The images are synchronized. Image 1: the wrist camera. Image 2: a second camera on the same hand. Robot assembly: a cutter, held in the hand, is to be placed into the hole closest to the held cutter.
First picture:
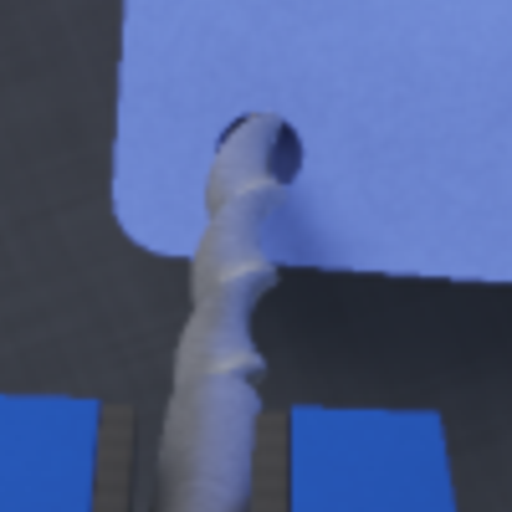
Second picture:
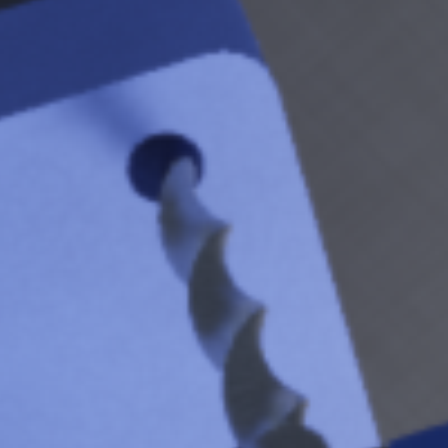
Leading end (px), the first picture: (254, 142)
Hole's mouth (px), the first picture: (259, 154)
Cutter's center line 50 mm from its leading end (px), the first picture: (208, 464)
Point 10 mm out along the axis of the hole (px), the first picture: (257, 205)
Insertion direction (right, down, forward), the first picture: [-0.02, -0.37, 0.93]
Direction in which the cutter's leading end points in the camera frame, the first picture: [0.02, -0.38, 0.92]
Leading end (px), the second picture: (178, 188)
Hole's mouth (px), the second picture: (165, 168)
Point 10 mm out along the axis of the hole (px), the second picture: (182, 223)
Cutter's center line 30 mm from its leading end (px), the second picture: (248, 363)
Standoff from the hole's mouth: 1.5 mm
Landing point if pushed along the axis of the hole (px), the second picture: (175, 180)
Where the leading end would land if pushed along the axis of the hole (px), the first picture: (254, 135)

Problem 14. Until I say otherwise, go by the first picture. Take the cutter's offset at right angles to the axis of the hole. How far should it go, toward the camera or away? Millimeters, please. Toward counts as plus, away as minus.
-1.4 mm

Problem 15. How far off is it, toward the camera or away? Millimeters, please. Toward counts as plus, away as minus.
+1.4 mm

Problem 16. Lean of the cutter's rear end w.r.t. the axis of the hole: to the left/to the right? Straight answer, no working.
Left

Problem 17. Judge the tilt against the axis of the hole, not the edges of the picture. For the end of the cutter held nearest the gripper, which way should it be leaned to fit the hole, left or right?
right

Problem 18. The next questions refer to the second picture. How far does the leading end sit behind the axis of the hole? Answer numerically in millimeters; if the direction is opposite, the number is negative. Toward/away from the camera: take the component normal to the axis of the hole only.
+1.3

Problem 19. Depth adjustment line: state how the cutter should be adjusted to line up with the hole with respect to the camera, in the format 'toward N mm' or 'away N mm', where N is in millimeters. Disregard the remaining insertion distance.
toward 1.3 mm

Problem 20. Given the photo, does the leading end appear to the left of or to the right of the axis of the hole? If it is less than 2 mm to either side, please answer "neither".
neither

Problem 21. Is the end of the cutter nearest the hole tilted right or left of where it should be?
left

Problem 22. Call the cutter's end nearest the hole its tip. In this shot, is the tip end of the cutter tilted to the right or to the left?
It's tilted to the left.
